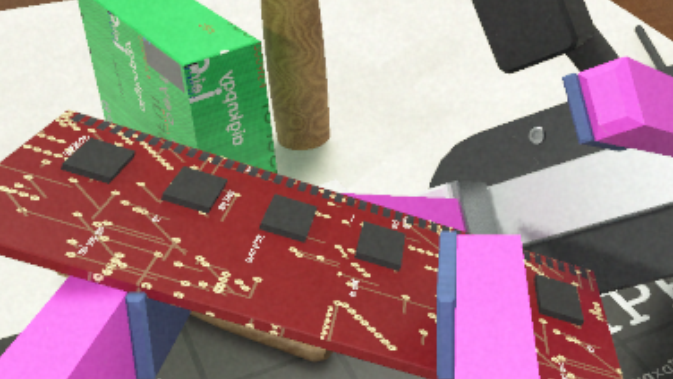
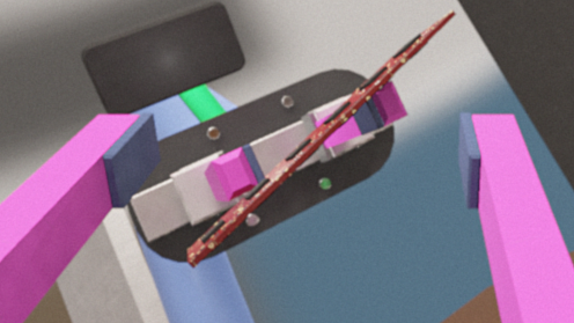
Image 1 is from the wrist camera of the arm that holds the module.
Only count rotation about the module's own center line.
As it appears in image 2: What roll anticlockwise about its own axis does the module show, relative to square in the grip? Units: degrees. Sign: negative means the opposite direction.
18.7

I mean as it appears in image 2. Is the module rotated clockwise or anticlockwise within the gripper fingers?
Anticlockwise
